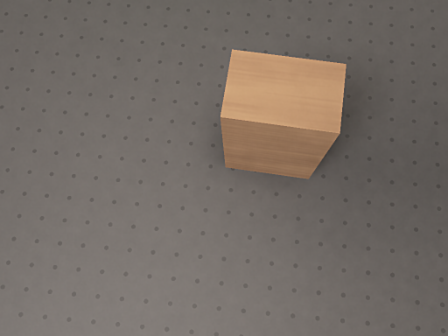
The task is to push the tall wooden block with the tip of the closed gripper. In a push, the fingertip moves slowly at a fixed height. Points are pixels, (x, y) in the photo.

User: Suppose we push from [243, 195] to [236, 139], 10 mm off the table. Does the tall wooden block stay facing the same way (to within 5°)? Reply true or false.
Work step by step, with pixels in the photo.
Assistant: In the photo, it goes mostly up.
The center of mass is at [276, 124]. Projected to the push's height, it's at [271, 141].
The push's line passes left of the center of mass.
Pushing up, left of the center of mass, turns it clockwise.
Answer: false
